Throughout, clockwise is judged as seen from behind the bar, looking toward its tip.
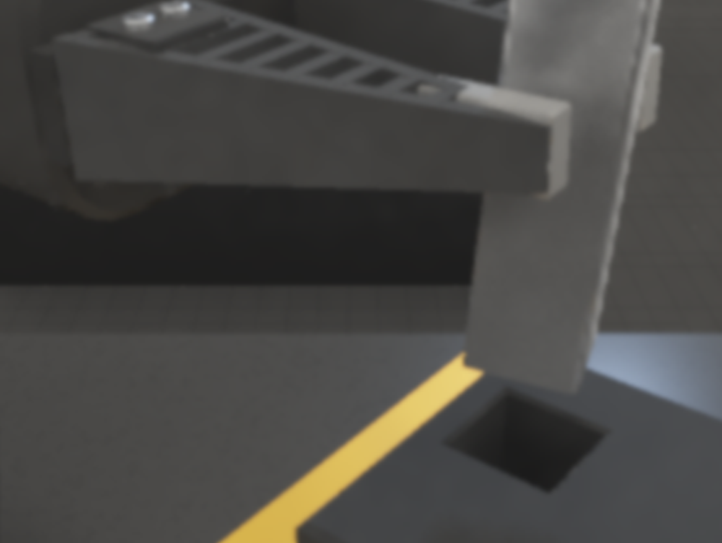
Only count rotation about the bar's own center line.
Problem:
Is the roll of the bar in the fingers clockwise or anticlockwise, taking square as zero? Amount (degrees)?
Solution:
18° anticlockwise

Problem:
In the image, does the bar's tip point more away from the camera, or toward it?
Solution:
Away
